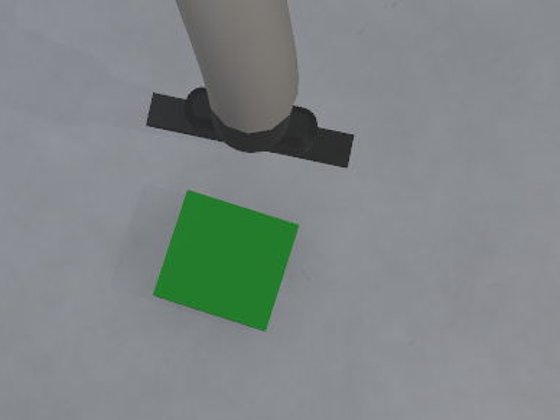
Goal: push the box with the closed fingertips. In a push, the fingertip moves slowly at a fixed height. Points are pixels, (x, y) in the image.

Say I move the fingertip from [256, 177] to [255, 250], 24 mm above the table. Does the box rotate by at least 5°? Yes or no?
Yes
